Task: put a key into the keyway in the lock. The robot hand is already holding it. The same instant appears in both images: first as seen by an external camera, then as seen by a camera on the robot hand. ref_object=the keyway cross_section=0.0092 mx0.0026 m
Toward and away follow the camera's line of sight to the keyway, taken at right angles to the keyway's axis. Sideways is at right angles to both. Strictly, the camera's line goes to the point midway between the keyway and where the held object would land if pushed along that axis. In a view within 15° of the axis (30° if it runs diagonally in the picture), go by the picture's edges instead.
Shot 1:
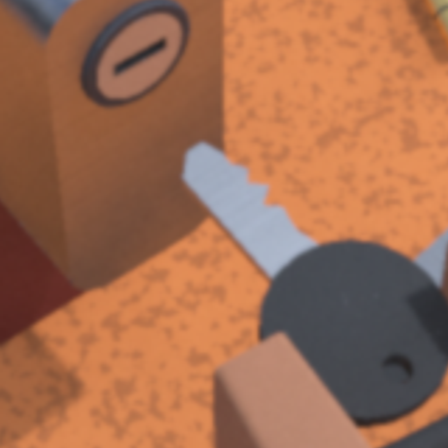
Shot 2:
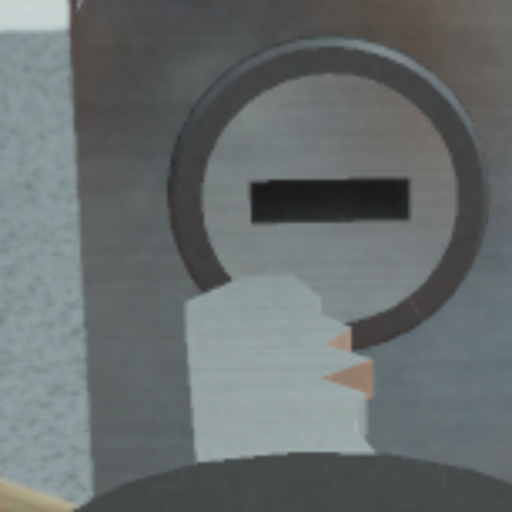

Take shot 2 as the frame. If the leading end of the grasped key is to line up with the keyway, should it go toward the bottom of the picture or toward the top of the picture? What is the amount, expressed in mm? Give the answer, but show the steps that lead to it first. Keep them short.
Tip at [269, 294], keyway at [330, 200]
Gap along the axis ≈ 18.2 mm
Pushed straight in, it lands at [258, 209]
Its miss has a component of 7.5 px toward the bottom of the picture
Scale that way ≈ 17.03 px/mm
Offset = 7.5 / 17.03 = 0.4 mm
=> 0.4 mm up
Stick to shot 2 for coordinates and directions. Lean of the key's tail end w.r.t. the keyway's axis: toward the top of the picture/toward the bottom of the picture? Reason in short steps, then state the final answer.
Tip at [269, 294]
20 mm back along its center line: [295, 474]
If it were straight, that would be at [284, 415]
The difference has a component of 60.3 px toward the bottom of the picture
At about 21.39 px/mm, that's 60.3 / 21.39 = 2.8 mm
Its tail end leans asin(2.8 / 20) = 8° that way, so its tip points toward the top of the picture
=> Down
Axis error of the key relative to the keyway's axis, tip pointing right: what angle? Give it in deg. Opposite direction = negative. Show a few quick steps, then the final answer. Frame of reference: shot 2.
Tip at [269, 294]
20 mm back along its center line: [295, 474]
If it were straight, that would be at [284, 415]
The difference has a component of 10.5 px right
At about 22.73 px/mm, that's 10.5 / 22.73 = 0.5 mm
Its tail end leans asin(0.5 / 20) = 1° that way, so its tip points left
=> -1
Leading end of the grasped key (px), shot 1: [194, 151]
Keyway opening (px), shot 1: [139, 56]
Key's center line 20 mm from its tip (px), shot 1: [289, 256]
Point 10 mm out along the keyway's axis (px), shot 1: [182, 98]
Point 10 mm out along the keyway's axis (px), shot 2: [340, 244]
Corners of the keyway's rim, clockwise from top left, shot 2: [249, 180], [410, 177], [410, 220], [250, 224]
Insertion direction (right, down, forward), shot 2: [-0.09, -0.37, 0.93]
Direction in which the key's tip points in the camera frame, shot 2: [-0.11, -0.49, 0.86]
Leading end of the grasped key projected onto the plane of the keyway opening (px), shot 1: [116, 72]
